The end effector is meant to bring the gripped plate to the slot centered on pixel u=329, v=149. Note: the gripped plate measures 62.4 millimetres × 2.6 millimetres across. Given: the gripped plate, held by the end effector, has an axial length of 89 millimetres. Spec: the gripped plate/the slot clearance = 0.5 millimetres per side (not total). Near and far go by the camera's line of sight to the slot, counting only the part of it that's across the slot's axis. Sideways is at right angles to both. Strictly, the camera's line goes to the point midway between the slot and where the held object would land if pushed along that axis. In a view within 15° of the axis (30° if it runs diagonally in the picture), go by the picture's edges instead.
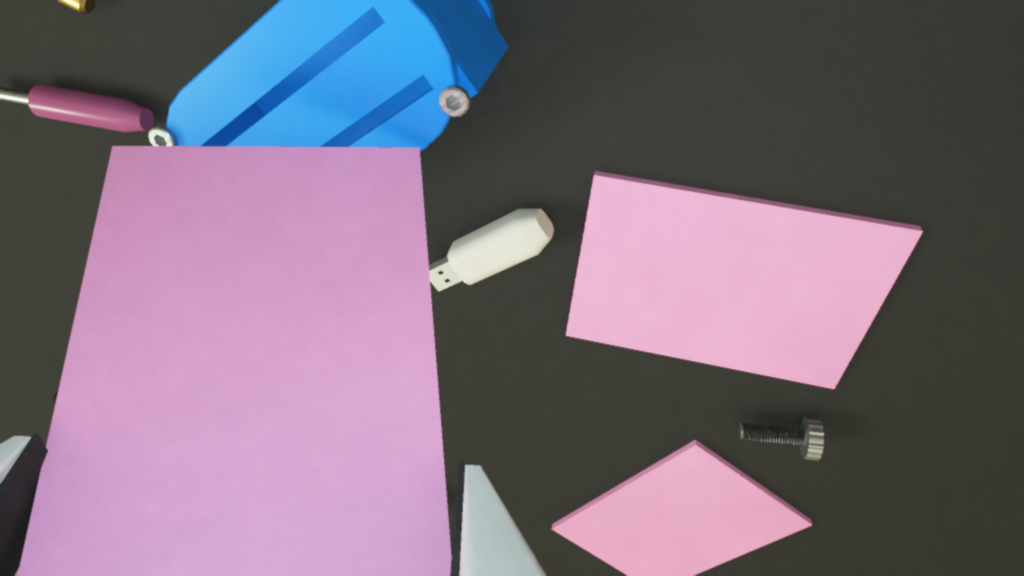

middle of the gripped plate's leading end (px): (273,150)
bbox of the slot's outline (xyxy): [243, 74, 433, 210]
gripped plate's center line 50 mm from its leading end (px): (260,364)
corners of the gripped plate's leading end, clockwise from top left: (113,145), (419,146), (418,154), (117,153)
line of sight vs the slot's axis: 37.4°
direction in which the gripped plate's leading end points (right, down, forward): [-0.13, -0.86, 0.49]
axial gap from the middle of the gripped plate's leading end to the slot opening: 13.7 mm
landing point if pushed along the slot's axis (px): (302,124)

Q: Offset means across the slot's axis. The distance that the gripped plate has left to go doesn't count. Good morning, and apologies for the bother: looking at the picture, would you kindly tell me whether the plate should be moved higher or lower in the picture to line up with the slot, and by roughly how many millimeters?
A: Lower, by 8.2 mm

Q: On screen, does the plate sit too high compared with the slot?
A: Yes

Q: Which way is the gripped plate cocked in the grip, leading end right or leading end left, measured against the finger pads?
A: left

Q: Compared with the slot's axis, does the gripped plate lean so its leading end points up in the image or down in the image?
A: up

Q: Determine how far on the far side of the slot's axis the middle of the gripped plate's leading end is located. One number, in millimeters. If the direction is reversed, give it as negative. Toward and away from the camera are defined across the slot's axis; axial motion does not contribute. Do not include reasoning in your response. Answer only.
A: 0.4

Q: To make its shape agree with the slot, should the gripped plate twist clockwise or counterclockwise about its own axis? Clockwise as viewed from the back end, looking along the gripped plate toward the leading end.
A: counterclockwise
